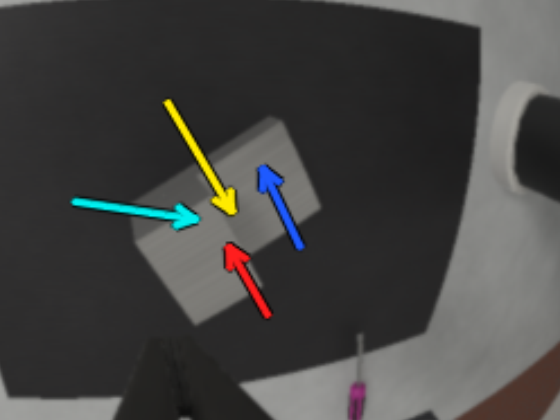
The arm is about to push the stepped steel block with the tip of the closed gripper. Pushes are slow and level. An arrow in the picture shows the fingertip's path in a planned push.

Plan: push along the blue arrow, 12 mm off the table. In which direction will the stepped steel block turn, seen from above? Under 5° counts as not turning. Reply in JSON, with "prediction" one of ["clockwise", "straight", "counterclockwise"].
{"prediction": "counterclockwise"}
